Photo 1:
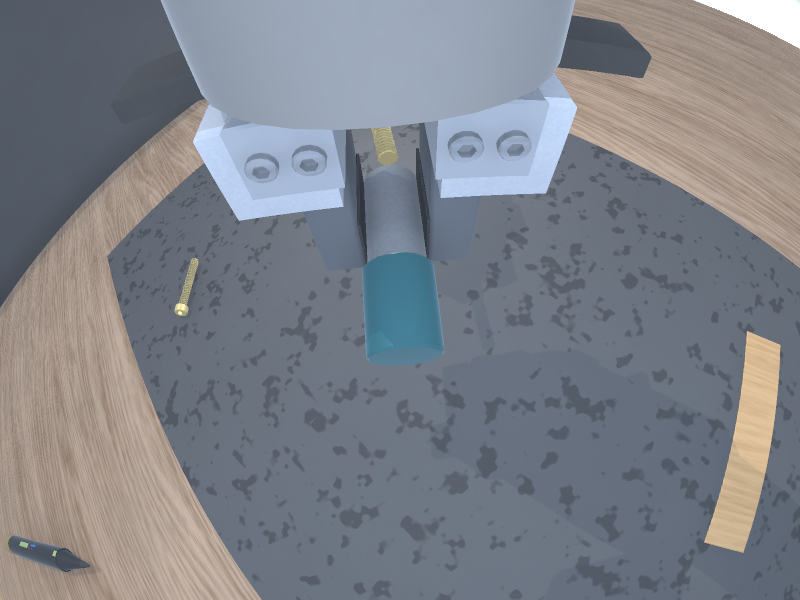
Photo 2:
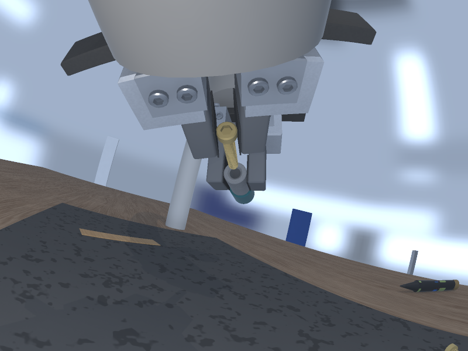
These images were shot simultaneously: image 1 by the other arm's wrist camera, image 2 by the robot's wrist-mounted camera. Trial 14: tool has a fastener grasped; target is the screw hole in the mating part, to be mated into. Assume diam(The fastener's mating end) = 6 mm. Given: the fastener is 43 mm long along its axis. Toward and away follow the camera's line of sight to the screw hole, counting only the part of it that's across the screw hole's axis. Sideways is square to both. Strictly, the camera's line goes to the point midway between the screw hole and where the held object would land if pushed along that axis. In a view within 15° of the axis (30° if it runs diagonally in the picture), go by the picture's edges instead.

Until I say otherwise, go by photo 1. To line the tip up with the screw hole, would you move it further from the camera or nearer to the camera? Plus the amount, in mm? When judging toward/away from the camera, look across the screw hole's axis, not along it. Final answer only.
further, 2.4 mm
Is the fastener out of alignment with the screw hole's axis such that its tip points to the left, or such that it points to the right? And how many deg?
right, 5.2°
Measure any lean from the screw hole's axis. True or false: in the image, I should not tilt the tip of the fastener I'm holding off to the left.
False
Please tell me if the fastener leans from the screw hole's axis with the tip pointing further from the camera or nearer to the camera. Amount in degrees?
nearer, 1.9°
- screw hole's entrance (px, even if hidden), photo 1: (390, 181)
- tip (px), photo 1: (388, 158)
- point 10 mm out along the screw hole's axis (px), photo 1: (387, 156)
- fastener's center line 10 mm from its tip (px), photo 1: (383, 136)
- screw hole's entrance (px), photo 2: (234, 172)
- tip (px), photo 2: (233, 165)
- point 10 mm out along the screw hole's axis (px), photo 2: (232, 166)
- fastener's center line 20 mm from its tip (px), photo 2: (230, 151)
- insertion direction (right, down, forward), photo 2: [0.16, 0.34, 0.93]
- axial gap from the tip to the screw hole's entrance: 6.7 mm
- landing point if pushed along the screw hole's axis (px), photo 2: (235, 169)
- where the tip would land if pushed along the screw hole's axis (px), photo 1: (389, 175)
